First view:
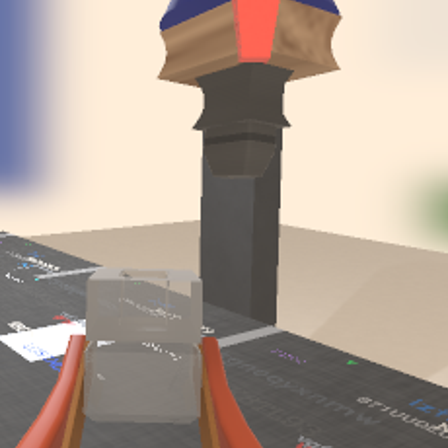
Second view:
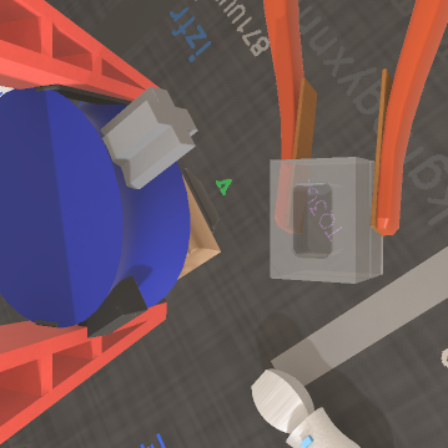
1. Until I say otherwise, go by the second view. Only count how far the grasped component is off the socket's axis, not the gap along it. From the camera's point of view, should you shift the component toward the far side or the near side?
The near side

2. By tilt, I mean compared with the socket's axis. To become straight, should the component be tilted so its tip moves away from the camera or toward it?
It should be tilted so its tip moves away from the camera.

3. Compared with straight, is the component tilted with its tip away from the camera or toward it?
It's tilted with its tip toward the camera.

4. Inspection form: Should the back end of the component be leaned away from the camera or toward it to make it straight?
The back end should be leaned 2° toward the camera.

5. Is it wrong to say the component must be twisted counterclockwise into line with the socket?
Yes

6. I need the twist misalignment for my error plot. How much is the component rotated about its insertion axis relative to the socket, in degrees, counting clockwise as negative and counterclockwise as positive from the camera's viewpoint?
31°

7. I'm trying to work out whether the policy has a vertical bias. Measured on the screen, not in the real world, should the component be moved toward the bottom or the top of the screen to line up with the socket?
Bottom

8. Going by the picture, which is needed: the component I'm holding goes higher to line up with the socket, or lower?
lower

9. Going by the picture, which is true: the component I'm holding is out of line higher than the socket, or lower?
higher

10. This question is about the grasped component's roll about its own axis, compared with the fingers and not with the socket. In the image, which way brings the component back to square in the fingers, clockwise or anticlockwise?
clockwise

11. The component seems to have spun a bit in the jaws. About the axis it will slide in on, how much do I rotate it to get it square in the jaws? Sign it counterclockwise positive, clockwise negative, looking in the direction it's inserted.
-31°

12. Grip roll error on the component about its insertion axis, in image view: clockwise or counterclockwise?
counterclockwise
